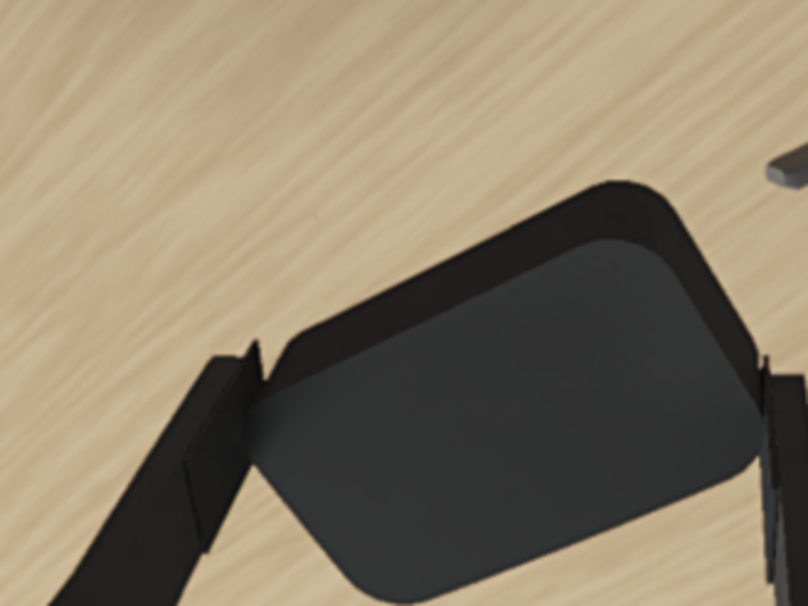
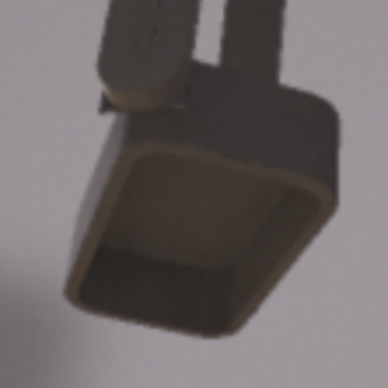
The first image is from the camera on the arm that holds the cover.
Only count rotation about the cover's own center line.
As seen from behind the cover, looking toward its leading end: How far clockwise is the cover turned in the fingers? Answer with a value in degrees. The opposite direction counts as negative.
-29
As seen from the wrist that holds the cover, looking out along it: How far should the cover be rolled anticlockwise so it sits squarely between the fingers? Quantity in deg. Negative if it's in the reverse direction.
-29
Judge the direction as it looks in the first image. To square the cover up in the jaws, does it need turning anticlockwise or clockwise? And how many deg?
clockwise, 29°
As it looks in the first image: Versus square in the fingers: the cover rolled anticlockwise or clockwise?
anticlockwise
